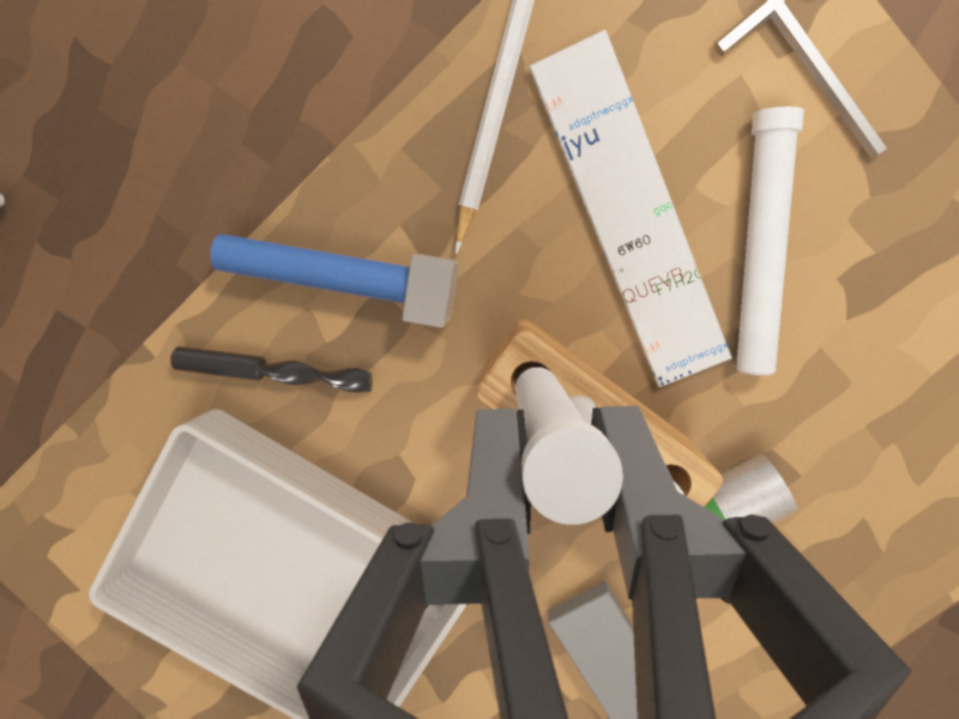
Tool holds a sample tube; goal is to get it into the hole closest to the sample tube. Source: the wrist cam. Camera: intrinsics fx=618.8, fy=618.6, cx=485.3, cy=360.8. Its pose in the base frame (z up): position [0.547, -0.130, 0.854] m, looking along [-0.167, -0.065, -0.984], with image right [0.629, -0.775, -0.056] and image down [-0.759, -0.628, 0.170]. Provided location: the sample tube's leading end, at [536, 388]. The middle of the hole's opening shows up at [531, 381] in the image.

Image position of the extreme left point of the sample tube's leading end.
[517, 388]
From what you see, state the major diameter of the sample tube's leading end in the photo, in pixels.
39 px
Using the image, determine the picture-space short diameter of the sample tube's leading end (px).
38 px
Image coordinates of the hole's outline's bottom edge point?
[531, 402]
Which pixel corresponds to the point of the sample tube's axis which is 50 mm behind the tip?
[549, 418]
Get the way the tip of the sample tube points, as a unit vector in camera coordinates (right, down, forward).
[0.02, -0.11, 0.99]
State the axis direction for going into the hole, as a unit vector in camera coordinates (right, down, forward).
[0.06, -0.17, 0.98]
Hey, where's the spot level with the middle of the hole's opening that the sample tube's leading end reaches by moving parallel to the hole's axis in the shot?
[536, 381]
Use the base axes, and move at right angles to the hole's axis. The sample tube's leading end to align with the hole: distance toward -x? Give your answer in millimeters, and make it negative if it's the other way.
1.1
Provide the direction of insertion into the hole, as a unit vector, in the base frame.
[0.00, 0.00, -1.00]
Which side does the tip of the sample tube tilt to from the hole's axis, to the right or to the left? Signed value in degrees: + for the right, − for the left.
-2.1
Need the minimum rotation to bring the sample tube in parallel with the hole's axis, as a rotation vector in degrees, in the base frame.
[1, -4, 0]
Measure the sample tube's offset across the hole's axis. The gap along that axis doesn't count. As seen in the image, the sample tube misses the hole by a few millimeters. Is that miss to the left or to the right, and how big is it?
To the right, 1.6 mm
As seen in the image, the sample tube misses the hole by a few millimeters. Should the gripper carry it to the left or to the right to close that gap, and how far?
To the left, 1.6 mm
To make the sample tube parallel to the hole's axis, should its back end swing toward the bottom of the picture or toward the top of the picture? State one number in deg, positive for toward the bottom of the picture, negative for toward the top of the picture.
3.5
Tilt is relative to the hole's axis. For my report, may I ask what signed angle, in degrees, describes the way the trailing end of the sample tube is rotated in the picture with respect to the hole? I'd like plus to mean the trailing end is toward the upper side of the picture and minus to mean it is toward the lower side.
+3.5°
